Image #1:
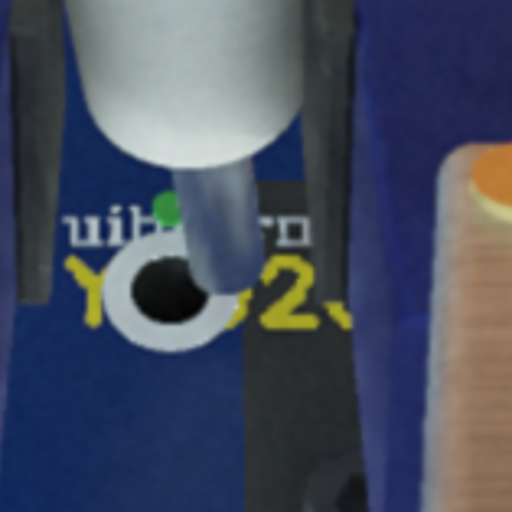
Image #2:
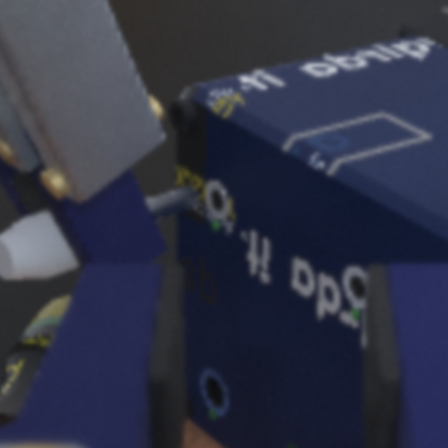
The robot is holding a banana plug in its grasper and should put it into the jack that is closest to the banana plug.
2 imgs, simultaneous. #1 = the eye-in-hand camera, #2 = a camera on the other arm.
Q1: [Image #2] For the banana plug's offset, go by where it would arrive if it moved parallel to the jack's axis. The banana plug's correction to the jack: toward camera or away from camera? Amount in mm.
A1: Toward camera, 2.4 mm.
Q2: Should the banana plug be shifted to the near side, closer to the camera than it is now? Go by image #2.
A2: Yes
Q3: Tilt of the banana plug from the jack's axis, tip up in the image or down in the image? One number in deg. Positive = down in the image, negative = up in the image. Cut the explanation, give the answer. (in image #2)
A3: -2.6
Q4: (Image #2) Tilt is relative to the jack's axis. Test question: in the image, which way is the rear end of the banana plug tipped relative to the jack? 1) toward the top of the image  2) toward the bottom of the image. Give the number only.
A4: 2
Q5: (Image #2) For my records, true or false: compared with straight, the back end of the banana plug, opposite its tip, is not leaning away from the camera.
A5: True
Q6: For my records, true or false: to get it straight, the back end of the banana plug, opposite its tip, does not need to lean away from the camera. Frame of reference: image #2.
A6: False
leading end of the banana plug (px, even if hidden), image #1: (228,268)
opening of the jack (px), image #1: (170,290)
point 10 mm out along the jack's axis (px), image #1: (170,188)
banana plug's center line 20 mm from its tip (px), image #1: (192,46)
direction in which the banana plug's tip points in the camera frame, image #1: [0.10, 0.62, 0.78]
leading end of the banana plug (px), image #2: (194,195)
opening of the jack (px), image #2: (217,200)
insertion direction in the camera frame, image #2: [0.81, -0.26, 0.53]
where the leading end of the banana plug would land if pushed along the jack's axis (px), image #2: (207,192)
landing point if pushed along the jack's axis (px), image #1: (227,298)
